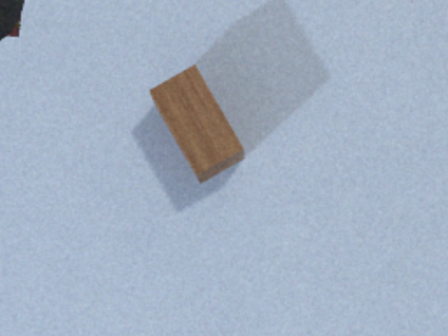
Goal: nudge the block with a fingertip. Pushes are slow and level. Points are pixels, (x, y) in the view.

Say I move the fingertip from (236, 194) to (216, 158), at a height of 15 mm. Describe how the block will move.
It slides along with almost no turn.

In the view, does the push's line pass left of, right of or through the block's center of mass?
Through it

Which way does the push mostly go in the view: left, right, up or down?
up
